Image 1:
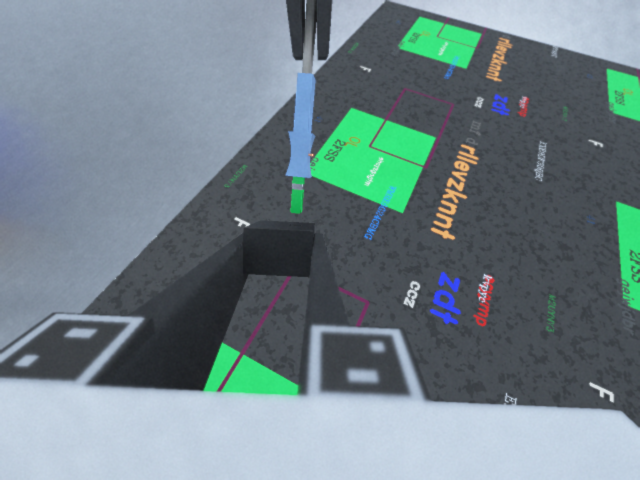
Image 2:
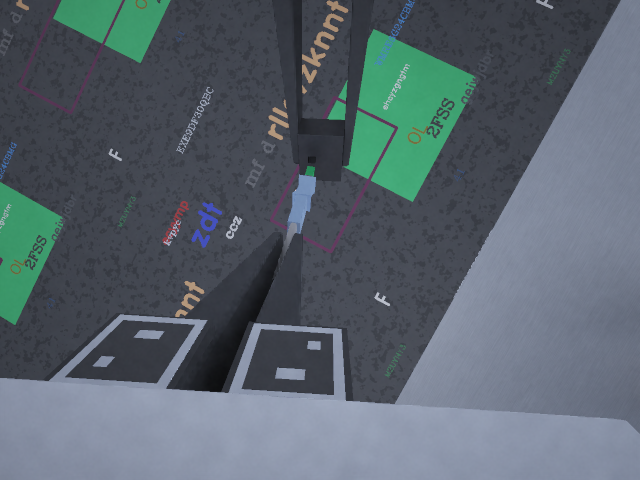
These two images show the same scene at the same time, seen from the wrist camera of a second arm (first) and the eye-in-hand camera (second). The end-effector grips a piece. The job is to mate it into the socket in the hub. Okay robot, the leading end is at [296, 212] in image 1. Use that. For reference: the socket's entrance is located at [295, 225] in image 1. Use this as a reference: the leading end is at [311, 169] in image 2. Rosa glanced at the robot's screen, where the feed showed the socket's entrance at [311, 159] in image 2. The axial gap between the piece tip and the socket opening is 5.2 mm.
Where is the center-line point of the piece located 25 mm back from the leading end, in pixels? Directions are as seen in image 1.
[301, 151]
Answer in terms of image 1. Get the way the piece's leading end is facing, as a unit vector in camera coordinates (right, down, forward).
[-0.10, 0.96, 0.25]
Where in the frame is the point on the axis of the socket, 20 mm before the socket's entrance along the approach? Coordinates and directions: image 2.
[308, 181]
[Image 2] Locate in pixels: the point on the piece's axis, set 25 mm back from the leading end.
[303, 194]
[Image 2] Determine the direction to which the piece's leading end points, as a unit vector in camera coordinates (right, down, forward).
[0.13, -0.69, 0.71]
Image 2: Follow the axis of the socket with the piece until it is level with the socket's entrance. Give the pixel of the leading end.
[312, 164]
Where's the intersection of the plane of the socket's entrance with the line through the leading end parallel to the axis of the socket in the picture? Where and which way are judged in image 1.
[295, 224]
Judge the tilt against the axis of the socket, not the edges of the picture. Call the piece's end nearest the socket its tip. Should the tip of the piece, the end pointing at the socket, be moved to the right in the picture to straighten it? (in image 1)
Yes
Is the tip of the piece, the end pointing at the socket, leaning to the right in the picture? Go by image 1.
No
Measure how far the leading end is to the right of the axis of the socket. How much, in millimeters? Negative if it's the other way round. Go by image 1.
0.2
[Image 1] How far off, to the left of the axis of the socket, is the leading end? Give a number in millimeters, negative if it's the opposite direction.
-0.2
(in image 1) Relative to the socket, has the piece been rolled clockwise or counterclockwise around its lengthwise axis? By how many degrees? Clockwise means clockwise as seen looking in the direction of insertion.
Hard to tell from this view: probably between 11° clockwise and 26° counterclockwise. I'd look again from closer, or from another side.
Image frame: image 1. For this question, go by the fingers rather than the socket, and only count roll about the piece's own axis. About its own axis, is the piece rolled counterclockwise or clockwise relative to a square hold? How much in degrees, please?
Can't tell exactly from this view: probably between 34° clockwise and 3° counterclockwise. A closer look or another angle would help.
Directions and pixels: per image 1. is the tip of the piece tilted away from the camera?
yes
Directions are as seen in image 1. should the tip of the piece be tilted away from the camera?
no
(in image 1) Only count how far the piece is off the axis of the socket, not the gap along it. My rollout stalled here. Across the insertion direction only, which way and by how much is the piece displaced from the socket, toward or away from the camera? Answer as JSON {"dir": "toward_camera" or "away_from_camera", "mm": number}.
{"dir": "away_from_camera", "mm": 3.0}
